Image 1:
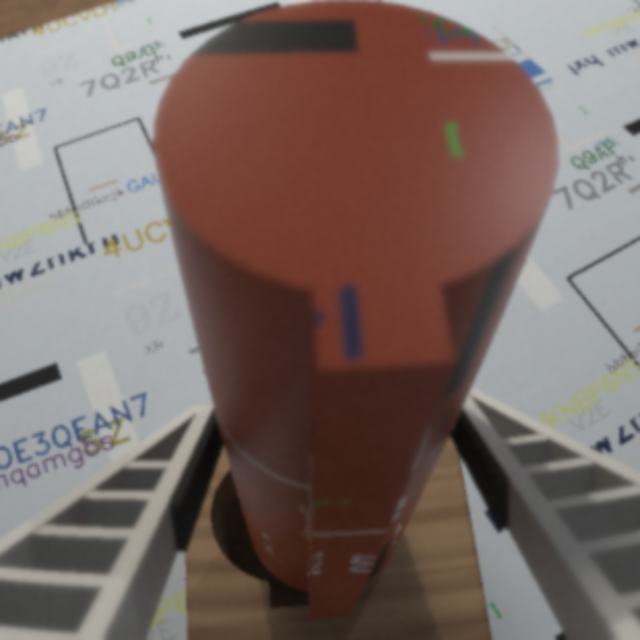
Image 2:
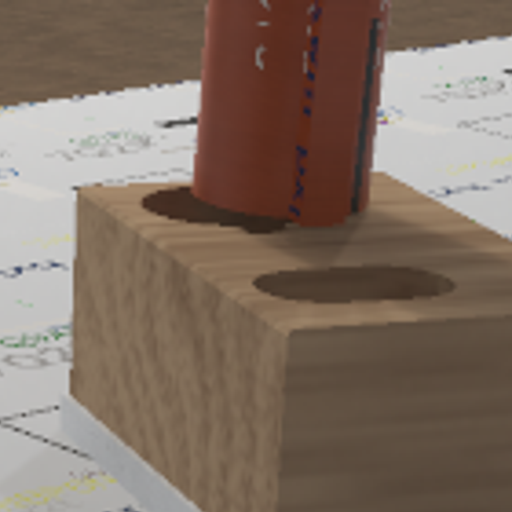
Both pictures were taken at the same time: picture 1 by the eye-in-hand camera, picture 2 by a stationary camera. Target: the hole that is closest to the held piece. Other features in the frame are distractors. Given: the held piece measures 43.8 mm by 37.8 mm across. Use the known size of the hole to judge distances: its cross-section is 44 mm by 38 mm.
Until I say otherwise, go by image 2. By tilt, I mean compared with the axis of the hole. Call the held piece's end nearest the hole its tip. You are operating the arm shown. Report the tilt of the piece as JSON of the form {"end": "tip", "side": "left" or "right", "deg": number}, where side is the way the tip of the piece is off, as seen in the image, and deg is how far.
{"end": "tip", "side": "left", "deg": 2}

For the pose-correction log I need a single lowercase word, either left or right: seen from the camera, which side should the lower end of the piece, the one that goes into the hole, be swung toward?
right

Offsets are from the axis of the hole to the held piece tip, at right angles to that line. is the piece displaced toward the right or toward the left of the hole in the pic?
toward the right

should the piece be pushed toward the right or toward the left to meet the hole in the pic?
toward the left

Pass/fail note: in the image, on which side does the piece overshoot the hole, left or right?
Right
